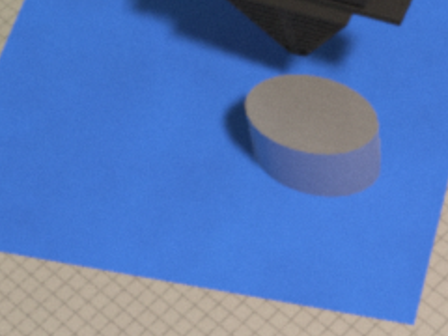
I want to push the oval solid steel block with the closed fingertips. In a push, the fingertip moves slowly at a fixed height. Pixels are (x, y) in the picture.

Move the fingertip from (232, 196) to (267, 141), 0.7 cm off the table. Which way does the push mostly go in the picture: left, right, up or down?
up

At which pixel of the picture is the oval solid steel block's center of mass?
(314, 135)

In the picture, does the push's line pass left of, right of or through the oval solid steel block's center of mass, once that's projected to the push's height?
Left of it

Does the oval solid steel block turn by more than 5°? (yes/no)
yes
